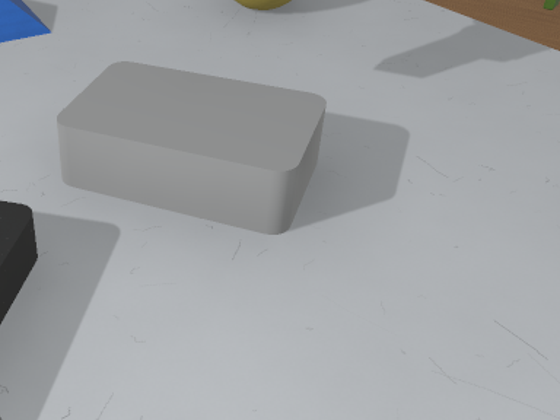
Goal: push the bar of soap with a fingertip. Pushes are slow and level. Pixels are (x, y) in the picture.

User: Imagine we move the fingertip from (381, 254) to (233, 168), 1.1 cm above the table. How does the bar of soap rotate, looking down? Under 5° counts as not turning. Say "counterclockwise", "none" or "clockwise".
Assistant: none
